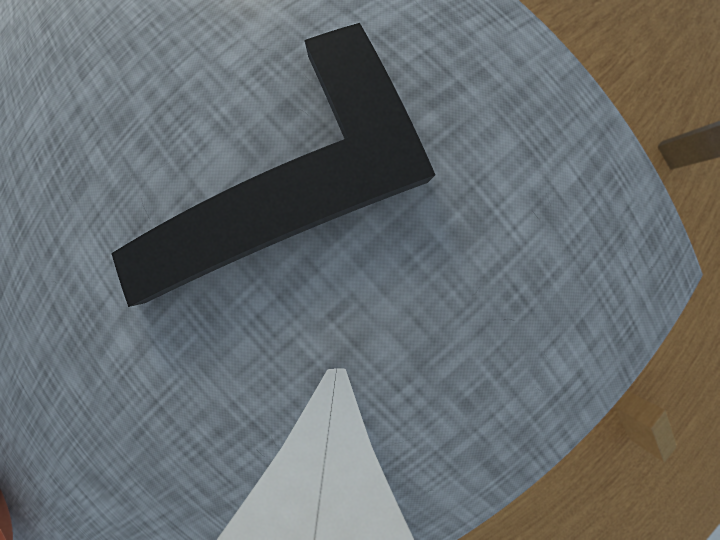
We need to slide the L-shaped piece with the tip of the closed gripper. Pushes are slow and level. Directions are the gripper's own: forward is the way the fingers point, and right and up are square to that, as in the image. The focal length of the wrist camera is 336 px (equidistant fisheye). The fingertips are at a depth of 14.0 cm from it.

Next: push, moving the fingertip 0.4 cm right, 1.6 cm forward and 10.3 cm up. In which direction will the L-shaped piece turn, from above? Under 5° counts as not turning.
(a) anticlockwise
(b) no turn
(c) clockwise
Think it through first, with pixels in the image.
The push goes from (337, 372) to (337, 129).
In the image, it goes mostly up.
The center of mass is at (282, 176).
The push's line passes right of the center of mass.
Pushing up, right of the center of mass, turns it counterclockwise.
Answer: a
